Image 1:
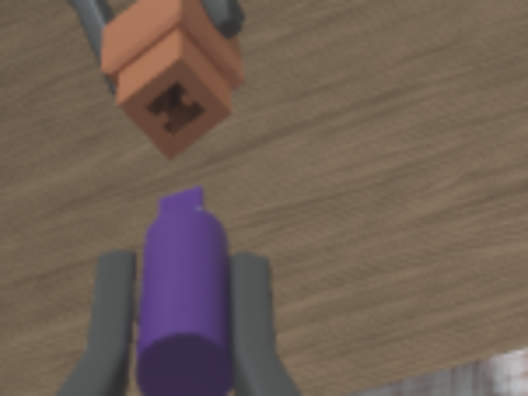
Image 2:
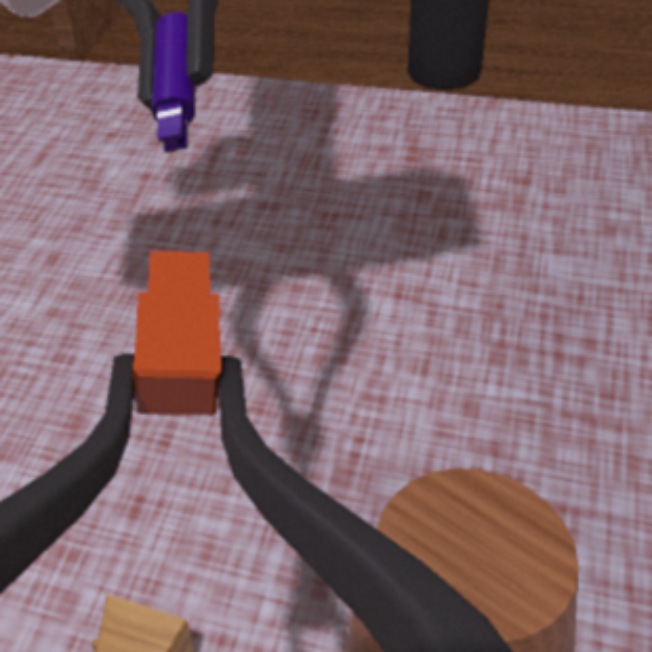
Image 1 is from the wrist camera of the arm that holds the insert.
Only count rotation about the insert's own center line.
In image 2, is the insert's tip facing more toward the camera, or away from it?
Toward
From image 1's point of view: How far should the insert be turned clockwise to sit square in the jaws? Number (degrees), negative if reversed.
21
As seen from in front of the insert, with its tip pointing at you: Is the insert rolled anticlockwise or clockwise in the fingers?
Clockwise
